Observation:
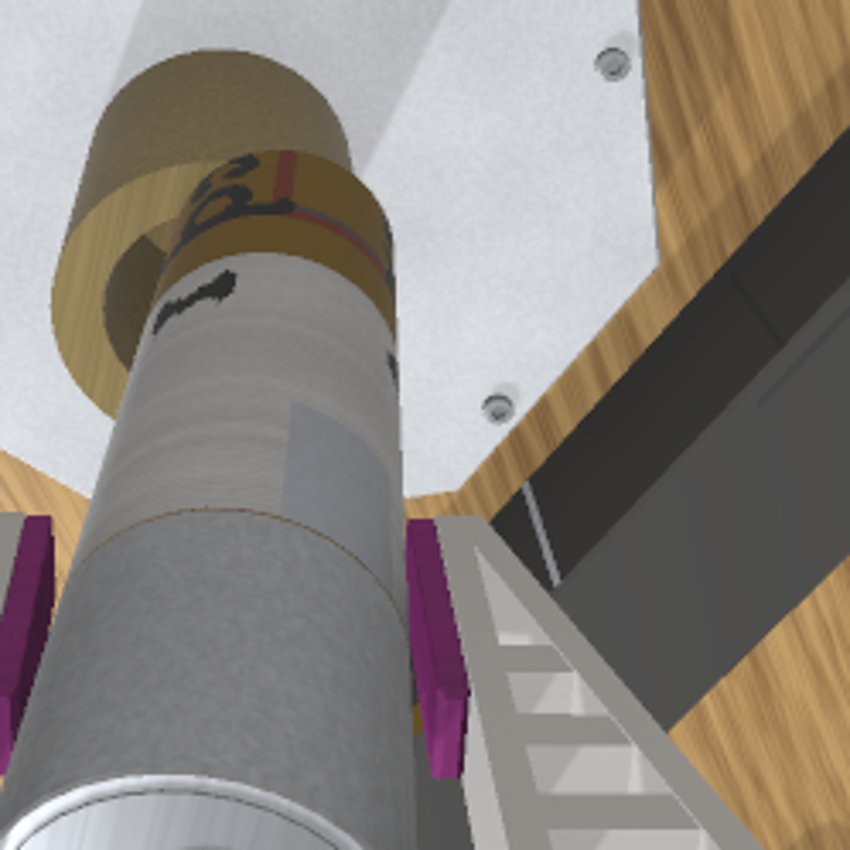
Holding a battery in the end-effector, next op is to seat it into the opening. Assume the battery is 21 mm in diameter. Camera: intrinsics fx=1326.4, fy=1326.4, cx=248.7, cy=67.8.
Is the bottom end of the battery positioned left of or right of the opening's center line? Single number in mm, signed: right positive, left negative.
6.7
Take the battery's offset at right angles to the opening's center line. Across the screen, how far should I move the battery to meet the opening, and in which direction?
6.7 mm to the left
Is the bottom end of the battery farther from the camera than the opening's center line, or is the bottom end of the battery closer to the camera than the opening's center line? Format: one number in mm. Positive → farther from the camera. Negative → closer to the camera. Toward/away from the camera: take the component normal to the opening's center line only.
-7.3
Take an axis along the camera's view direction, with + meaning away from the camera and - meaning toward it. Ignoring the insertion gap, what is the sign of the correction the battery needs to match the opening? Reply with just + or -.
+
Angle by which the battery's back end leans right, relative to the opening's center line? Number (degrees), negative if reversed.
-5
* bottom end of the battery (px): x=283, y=249
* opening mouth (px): x=214, y=312
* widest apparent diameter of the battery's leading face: 220 px
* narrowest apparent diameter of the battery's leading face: 196 px
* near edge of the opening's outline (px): x=212, y=211
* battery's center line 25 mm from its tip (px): x=264, y=397
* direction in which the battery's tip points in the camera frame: [0.09, -0.33, 0.94]
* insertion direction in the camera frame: [-0.01, -0.33, 0.94]
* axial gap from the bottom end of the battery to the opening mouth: 1.0 mm
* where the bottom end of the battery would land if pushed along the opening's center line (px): x=283, y=245
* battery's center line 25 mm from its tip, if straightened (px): x=293, y=398
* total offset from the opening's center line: 9.9 mm
